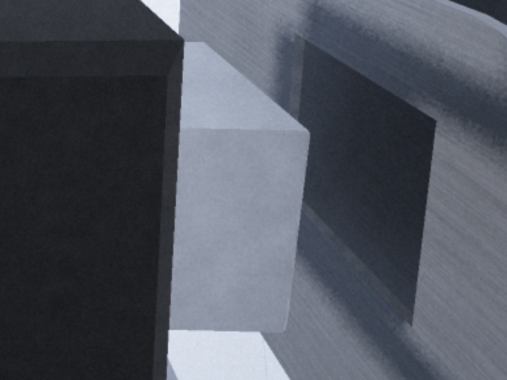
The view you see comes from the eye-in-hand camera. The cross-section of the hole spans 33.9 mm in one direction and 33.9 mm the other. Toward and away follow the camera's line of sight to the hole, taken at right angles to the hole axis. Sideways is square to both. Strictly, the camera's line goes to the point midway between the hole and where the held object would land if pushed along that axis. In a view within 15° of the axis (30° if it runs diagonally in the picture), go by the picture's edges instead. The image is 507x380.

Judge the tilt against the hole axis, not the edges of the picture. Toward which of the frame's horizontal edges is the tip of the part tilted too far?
Toward the bottom edge
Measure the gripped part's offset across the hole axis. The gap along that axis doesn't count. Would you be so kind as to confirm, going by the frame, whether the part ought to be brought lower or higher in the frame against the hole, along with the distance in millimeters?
Higher, 1.1 mm
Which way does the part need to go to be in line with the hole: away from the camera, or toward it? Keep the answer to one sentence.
It needs to go toward the camera.
